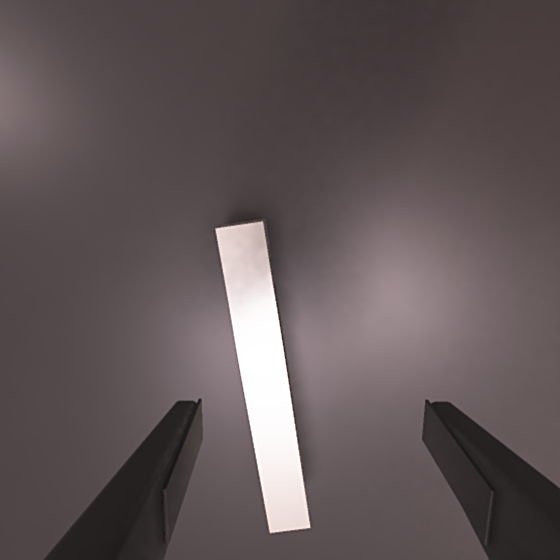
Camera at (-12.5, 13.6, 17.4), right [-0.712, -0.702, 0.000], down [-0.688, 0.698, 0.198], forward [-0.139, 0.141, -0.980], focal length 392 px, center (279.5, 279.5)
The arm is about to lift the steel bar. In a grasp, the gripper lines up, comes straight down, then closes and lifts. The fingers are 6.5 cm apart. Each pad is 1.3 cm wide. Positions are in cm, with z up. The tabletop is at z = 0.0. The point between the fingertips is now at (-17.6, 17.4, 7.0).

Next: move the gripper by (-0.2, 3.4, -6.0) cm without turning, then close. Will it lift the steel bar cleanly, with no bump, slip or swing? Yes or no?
Yes

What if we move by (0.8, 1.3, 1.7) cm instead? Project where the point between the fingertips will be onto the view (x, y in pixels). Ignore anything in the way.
(258, 469)

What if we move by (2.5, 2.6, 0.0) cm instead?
(189, 422)

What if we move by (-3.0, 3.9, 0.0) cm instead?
(290, 559)

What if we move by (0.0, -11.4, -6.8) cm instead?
(490, 157)

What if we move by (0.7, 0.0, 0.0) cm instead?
(295, 403)

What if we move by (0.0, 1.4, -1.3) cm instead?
(280, 424)
